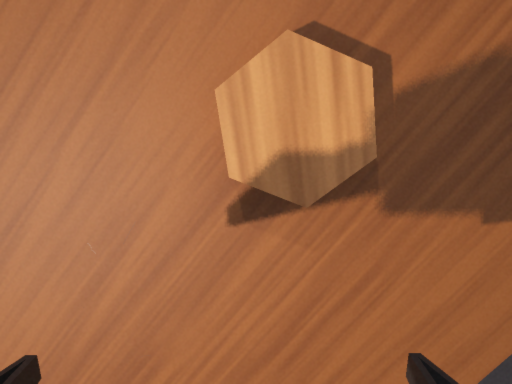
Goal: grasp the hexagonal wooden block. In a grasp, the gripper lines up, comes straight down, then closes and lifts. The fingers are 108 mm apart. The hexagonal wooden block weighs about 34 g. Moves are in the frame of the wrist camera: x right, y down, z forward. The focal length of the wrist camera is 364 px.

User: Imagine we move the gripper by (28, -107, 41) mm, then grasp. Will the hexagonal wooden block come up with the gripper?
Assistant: No.

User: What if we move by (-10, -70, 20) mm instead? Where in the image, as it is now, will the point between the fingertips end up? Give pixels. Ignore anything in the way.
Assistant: (198, 137)
